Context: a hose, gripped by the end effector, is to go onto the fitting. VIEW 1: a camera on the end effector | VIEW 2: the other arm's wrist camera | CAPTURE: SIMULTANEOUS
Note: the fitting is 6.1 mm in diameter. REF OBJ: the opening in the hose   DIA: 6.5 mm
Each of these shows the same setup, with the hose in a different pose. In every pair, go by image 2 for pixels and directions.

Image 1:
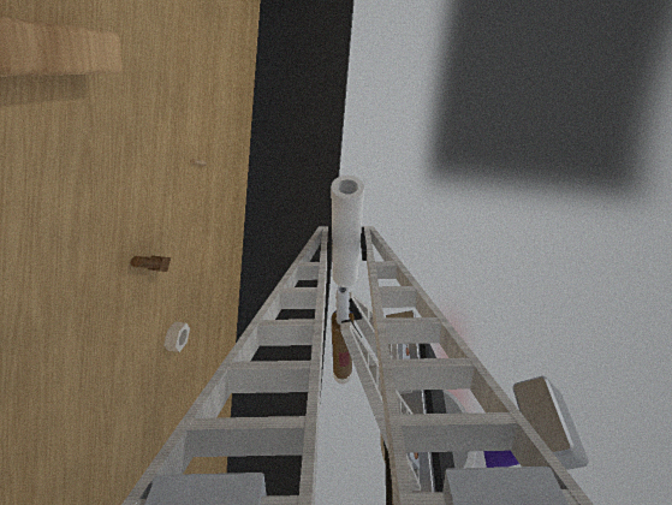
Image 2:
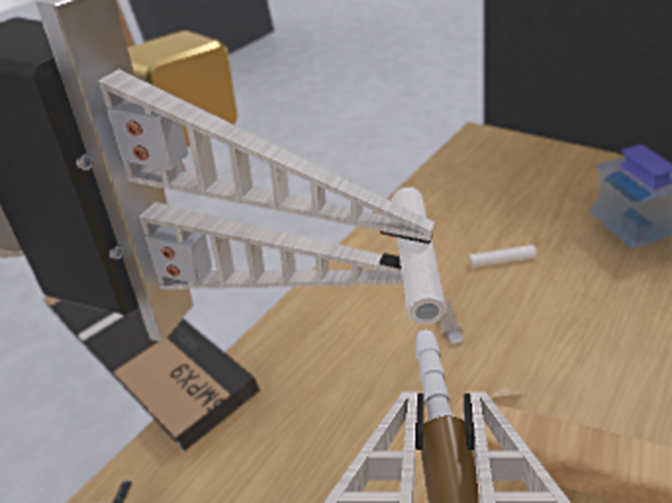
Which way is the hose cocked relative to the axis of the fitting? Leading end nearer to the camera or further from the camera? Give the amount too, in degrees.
further, 0.5°
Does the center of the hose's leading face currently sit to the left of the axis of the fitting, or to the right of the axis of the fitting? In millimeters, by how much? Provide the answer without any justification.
right, 2 mm
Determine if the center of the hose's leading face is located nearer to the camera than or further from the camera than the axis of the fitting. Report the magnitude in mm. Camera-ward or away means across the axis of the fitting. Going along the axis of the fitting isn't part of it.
nearer, 1 mm
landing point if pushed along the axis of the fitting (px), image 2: (431, 333)
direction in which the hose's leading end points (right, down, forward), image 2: [0.14, 0.65, -0.75]

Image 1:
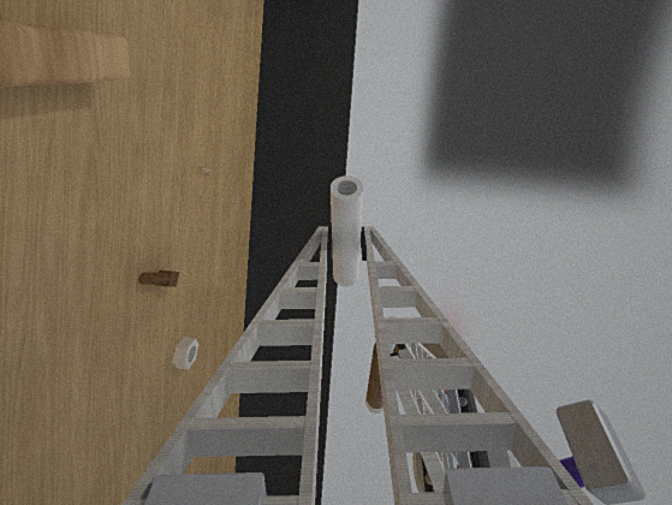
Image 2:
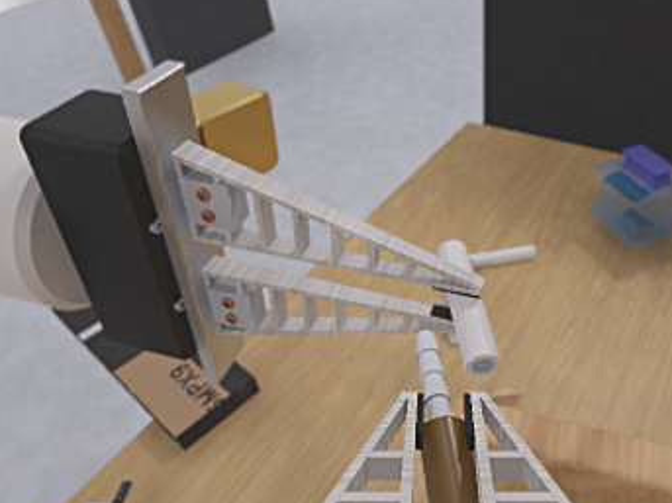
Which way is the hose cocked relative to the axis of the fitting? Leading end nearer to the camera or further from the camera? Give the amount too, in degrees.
0.0°
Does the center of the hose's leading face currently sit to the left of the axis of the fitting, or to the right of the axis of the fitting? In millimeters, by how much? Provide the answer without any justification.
right, 14 mm
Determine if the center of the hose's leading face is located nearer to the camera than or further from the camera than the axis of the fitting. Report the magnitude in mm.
further, 21 mm
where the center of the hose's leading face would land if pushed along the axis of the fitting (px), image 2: (485, 373)
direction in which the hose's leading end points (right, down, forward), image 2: [0.15, 0.64, -0.75]

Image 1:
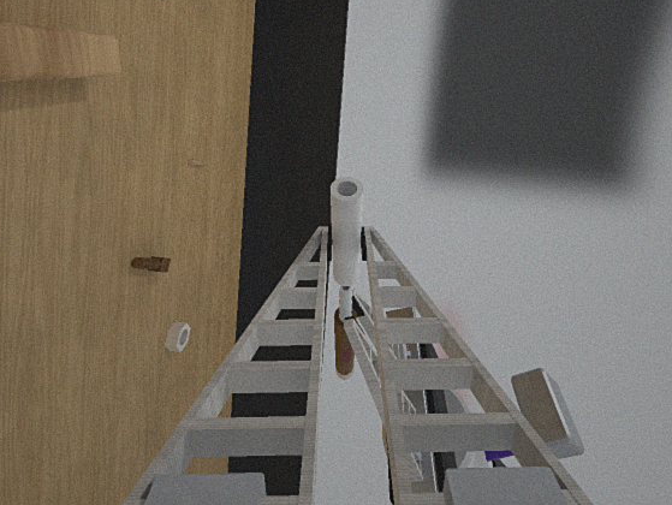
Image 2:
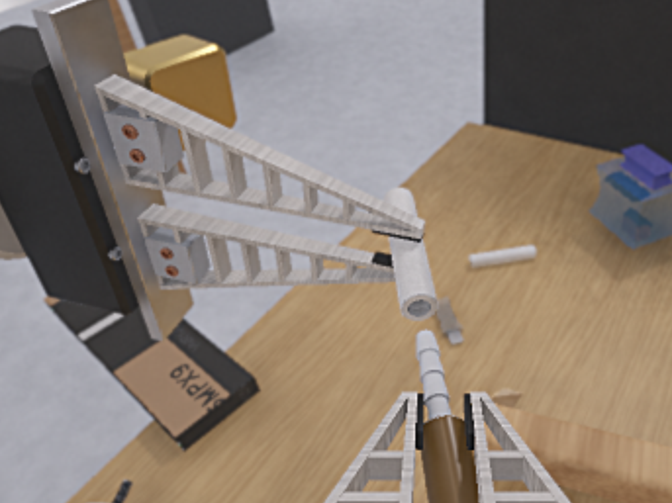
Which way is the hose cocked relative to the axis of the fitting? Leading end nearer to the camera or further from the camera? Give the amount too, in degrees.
further, 0.1°
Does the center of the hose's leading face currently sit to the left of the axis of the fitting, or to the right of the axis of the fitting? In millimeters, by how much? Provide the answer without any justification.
0 mm
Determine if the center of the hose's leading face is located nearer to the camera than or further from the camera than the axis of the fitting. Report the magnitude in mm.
0 mm
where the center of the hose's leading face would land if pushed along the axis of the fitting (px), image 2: (424, 336)
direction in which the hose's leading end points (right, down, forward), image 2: [0.16, 0.64, -0.75]

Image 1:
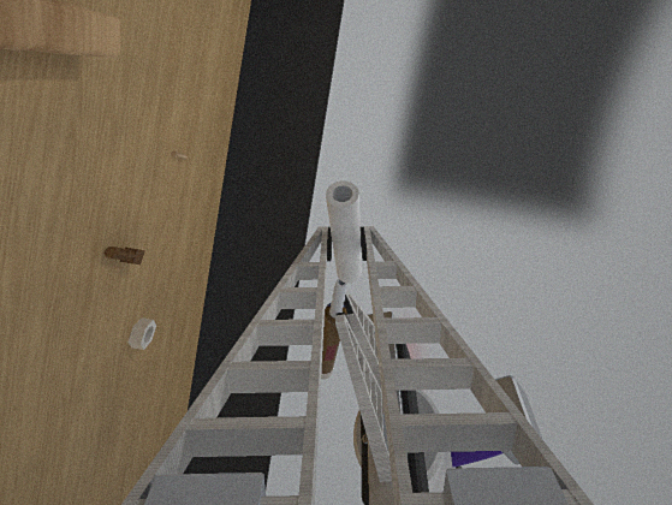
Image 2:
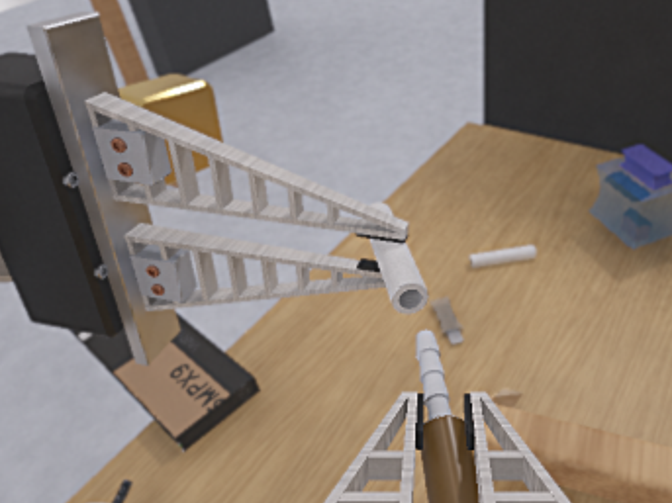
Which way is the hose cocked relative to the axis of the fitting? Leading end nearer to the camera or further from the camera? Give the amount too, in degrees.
nearer, 8.5°
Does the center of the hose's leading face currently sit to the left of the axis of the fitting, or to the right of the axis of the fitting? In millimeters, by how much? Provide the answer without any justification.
left, 2 mm
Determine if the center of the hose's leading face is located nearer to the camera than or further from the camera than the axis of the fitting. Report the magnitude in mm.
nearer, 2 mm
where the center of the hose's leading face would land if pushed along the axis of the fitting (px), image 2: (416, 332)
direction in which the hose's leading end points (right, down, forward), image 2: [0.25, 0.50, -0.83]
